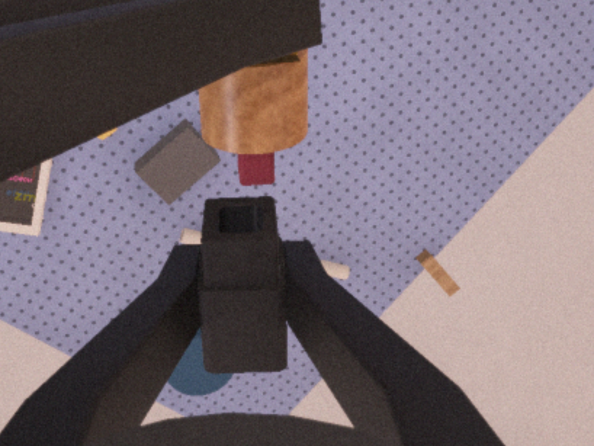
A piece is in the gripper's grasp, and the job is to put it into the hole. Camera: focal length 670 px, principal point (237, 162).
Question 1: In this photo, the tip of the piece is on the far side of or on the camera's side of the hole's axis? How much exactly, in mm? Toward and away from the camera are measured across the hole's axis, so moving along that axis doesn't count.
4 mm to the far side
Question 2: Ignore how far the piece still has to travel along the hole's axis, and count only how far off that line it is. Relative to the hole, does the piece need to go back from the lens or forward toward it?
Forward toward the lens, 4 mm.
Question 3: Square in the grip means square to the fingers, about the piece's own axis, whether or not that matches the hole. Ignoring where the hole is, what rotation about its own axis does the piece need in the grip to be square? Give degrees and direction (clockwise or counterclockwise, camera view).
30° counterclockwise
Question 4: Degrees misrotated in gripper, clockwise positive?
+30°
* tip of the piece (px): (255, 174)
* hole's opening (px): (239, 217)
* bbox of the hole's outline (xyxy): [218, 203, 260, 232]
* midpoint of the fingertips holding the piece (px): (259, 1)
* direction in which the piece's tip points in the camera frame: [0.04, 0.90, 0.42]
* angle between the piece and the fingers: 91°
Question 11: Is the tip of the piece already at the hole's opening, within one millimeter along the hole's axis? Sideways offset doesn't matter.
no
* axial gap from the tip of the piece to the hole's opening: 8 mm
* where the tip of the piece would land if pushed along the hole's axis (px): (257, 207)
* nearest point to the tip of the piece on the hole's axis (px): (237, 183)
